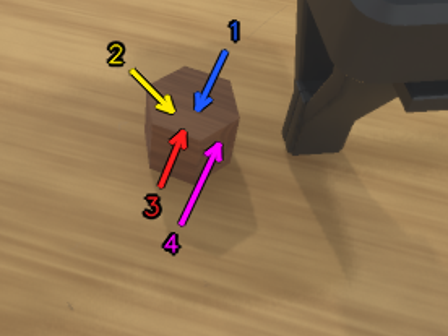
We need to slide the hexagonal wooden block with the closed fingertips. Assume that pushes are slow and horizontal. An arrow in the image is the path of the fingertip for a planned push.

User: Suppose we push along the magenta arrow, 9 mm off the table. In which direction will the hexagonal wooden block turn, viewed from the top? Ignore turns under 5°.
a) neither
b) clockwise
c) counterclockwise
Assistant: c
